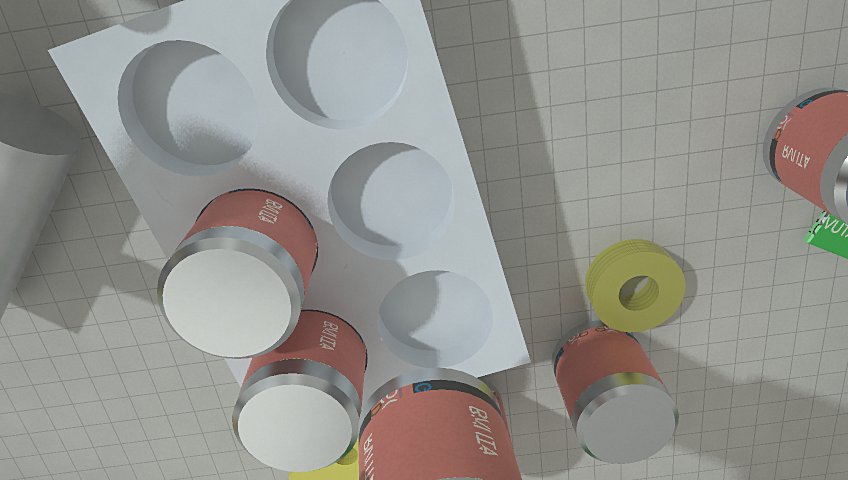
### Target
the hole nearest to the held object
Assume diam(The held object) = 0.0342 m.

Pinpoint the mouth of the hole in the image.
[435, 321]
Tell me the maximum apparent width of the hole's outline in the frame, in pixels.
115 px
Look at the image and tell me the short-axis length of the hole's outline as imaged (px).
97 px
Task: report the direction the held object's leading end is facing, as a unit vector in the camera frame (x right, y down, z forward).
[-0.11, -0.46, 0.88]
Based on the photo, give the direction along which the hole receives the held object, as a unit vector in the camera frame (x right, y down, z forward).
[-0.03, -0.43, 0.90]
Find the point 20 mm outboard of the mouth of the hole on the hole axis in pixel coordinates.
[439, 360]
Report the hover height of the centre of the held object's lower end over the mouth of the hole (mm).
44 mm
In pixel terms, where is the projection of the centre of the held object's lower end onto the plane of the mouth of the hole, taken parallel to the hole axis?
[423, 318]
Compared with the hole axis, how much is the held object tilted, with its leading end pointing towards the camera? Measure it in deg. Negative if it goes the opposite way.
2
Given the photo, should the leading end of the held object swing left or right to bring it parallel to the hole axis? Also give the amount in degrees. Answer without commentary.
Right, 4°
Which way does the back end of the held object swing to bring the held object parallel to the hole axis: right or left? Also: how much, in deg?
Left, 4°
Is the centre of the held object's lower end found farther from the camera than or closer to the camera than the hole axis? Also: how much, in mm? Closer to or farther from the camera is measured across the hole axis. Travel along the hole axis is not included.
Closer, 1 mm
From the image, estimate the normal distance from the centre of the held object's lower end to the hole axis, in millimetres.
4 mm
